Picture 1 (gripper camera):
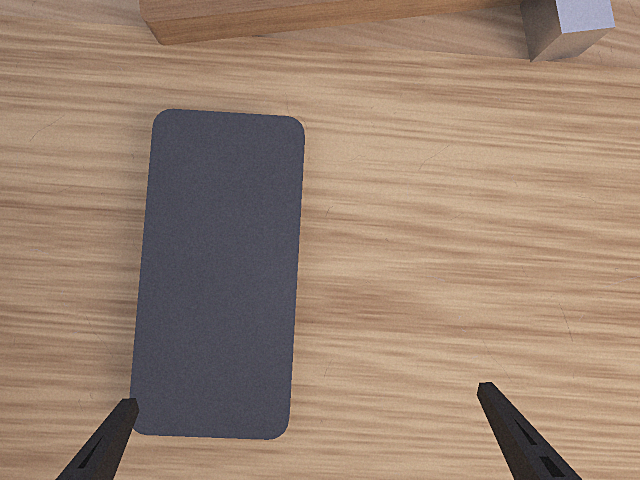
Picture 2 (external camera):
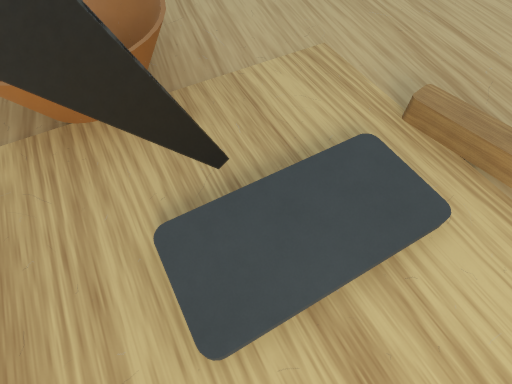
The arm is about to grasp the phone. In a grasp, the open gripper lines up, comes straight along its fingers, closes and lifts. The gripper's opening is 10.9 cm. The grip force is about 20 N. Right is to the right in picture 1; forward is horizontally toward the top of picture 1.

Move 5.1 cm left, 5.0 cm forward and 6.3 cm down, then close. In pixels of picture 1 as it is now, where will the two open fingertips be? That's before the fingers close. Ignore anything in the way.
[88, 253] and [315, 245]

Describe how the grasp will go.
The fingers miss it, and close on air.
